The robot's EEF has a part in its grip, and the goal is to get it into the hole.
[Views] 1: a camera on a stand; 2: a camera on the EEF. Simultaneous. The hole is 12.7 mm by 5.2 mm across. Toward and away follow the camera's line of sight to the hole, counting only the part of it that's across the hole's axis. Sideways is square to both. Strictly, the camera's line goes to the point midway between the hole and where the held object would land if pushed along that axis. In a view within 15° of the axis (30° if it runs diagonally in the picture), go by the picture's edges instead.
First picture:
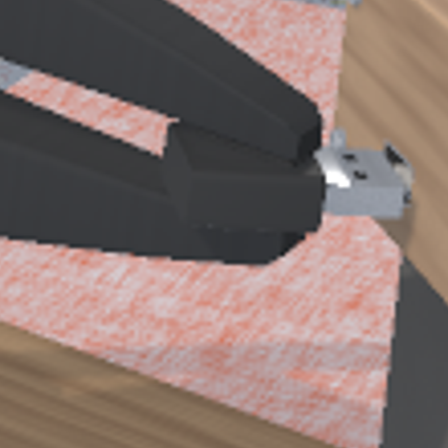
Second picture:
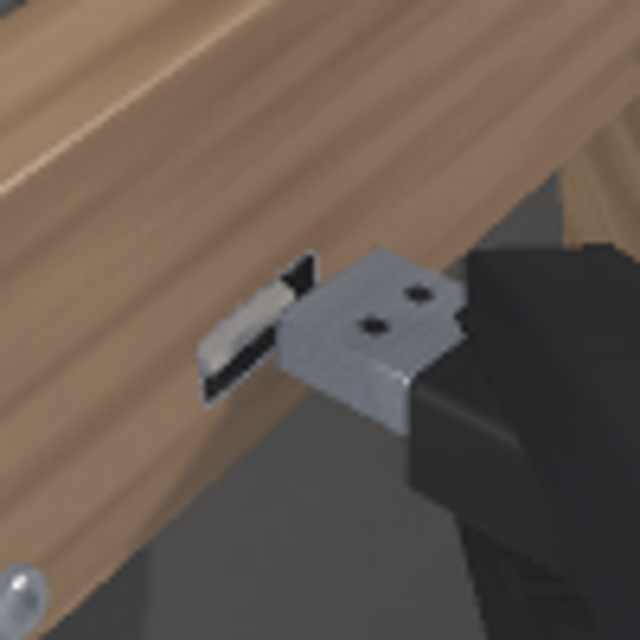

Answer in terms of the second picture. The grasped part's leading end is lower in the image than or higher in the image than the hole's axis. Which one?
higher

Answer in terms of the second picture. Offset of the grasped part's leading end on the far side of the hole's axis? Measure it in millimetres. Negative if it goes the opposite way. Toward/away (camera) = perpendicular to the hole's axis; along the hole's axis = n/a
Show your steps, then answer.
The second picture: tip at (327, 304), hole at (260, 327)
The first picture: tip at (392, 183), hole at (397, 173)
Let g be the gap along the axis, d the offset away from the second picture's camera, and s the offset downward in the second picture
s ≈ -3.6 mm
In the second picture it looks 3.5 mm out along the axis: 0.86 g + 0.51 d + 0.01 s = 3.5
In the first picture it looks 1.4 mm across the axis (down is positive): 0.9 d + 0.43 s = 1.4
Solving: g = 2.2 mm, d = 3.3 mm
So: +3.3

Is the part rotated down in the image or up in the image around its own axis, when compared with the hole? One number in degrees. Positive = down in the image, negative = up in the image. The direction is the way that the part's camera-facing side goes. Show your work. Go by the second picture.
Across its tip, its midline runs from (326, 331) to (327, 276)
Matched to the hole, that would run from (329, 329) to (324, 278)
So it's rolled about 8° up in the image
So: -8

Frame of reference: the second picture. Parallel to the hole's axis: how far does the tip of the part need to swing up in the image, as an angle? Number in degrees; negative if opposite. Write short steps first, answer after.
Tip at (327, 304)
10 mm back along its center line: (450, 366)
If it were straight, that would be at (450, 366)
The difference has a component of 0.0 px up in the image
At about 15.07 px/mm, that's 0.0 / 15.07 = 0.0 mm
Its tail end leans asin(0.0 / 10) = 0° that way
So: 0

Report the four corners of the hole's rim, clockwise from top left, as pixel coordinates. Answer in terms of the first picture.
(385, 141), (412, 169), (408, 206), (381, 177)

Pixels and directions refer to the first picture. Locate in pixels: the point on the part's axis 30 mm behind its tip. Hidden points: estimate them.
(182, 172)

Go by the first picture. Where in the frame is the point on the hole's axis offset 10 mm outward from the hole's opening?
(328, 169)

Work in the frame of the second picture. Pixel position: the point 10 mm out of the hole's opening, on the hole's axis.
(380, 390)

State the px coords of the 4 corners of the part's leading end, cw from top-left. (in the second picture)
(274, 310), (377, 243), (376, 298), (274, 367)

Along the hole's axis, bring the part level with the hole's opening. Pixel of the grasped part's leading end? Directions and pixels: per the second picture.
(302, 291)

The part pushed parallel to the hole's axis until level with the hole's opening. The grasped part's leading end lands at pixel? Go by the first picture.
(407, 184)

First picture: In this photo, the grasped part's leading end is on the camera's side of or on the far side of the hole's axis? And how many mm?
camera's side, 4.6 mm

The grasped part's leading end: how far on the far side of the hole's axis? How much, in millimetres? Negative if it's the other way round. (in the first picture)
-4.6
